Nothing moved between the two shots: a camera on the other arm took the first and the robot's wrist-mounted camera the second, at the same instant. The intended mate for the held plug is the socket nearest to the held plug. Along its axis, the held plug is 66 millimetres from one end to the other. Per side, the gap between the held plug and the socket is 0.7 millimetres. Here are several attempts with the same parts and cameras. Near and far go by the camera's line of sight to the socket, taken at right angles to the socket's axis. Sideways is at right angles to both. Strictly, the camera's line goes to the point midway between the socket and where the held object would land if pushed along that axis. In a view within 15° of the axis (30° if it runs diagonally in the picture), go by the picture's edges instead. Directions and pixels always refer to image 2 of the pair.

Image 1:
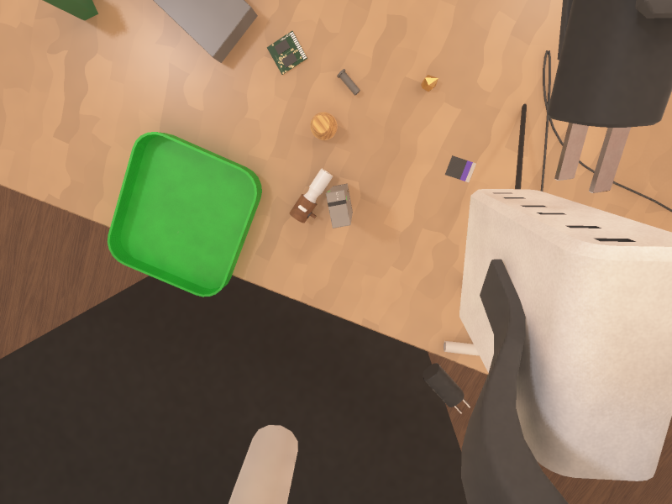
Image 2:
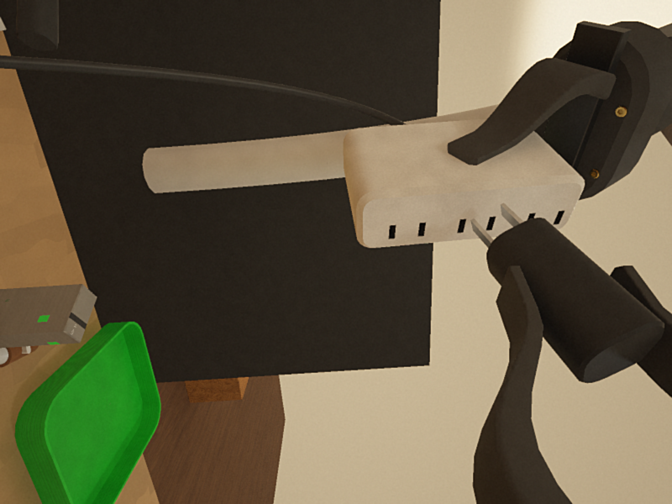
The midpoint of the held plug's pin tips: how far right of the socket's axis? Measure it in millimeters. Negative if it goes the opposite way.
5

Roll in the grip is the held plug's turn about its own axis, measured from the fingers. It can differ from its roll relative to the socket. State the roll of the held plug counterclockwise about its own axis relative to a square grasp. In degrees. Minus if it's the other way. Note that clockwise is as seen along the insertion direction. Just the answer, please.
21

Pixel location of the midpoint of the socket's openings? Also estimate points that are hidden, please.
[476, 224]

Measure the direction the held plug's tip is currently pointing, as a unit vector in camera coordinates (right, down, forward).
[-0.28, -0.64, 0.72]

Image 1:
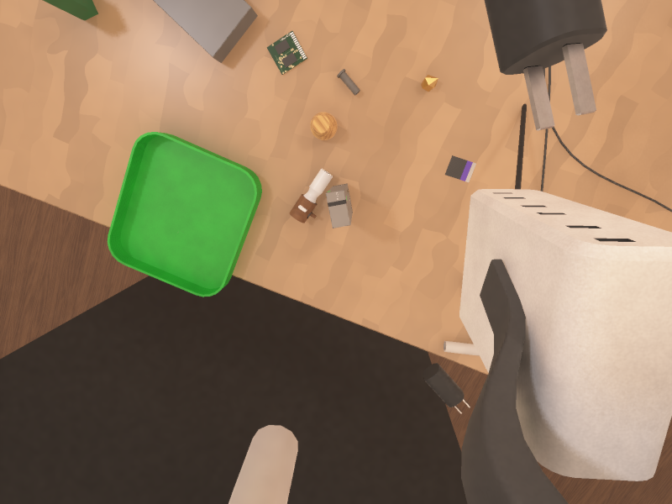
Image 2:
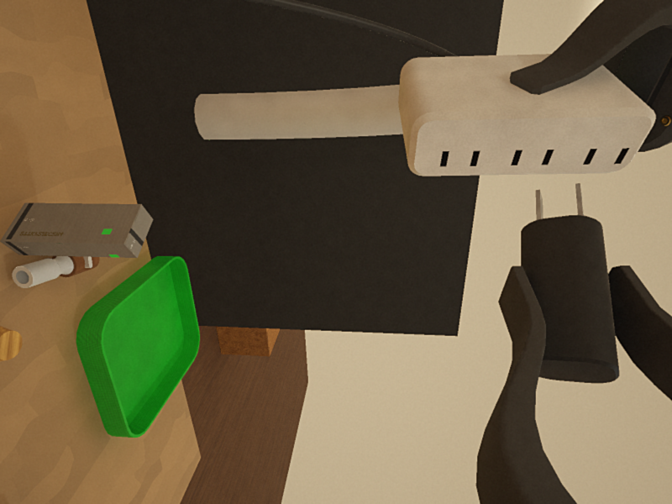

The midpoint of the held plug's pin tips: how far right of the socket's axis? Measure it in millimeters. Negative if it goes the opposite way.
2

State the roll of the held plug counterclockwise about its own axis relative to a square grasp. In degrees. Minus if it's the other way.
30

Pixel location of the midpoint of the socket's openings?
[532, 157]

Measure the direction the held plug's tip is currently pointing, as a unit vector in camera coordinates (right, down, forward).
[0.21, -0.87, 0.45]

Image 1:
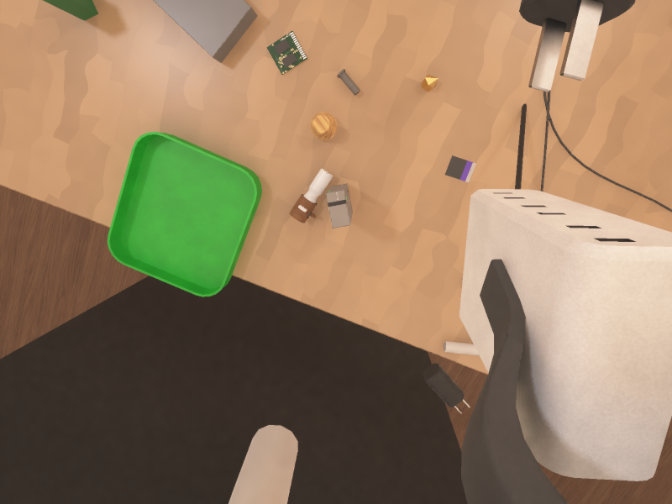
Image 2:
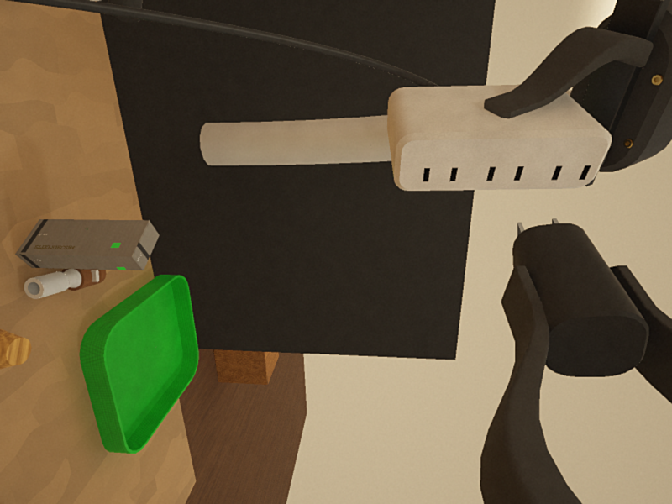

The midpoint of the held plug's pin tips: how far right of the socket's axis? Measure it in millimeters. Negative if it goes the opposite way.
1

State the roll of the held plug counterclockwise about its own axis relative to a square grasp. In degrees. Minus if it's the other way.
12

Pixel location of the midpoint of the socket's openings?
[504, 173]

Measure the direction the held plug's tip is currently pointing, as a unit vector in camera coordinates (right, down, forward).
[0.19, -0.54, 0.82]

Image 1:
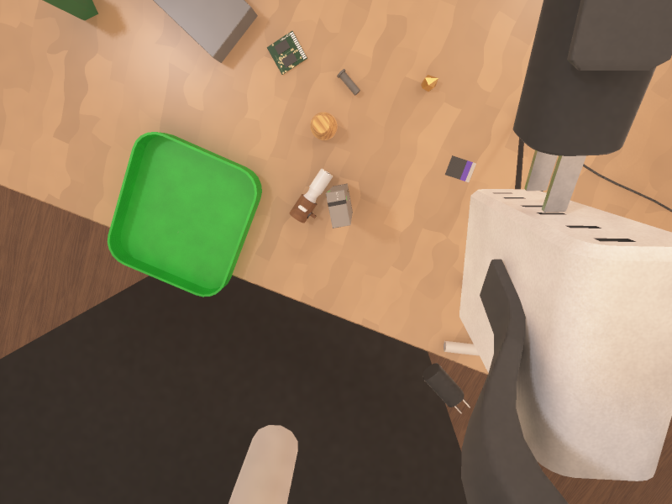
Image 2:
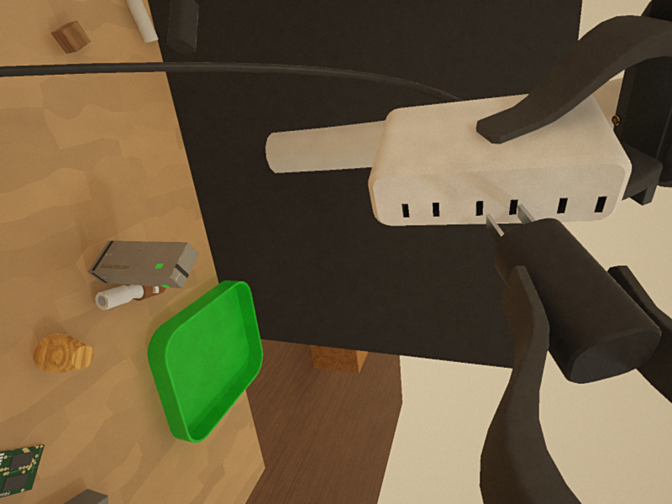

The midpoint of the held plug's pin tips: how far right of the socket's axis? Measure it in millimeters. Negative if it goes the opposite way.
2

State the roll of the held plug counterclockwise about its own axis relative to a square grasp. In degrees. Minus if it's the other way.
14

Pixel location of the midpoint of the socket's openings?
[496, 207]

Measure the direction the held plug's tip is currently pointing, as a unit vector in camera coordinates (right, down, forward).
[-0.13, -0.66, 0.74]

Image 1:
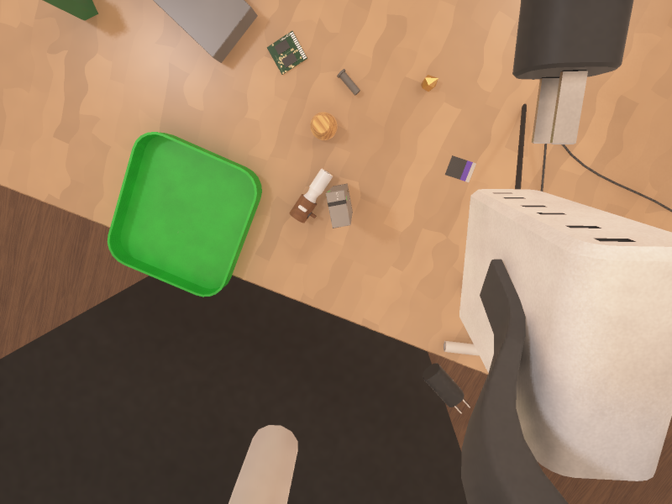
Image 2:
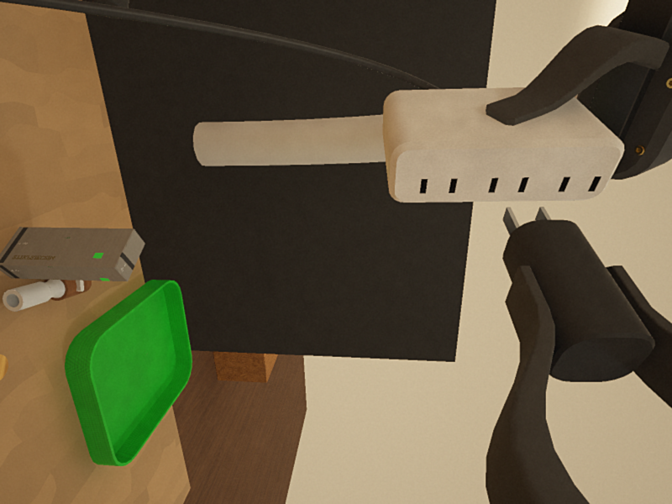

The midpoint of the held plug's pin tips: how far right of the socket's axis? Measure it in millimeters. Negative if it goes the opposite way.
0

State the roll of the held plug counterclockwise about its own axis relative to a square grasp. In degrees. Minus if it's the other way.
0

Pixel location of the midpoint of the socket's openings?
[508, 185]

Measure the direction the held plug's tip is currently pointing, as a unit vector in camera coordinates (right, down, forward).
[0.03, -0.68, 0.73]
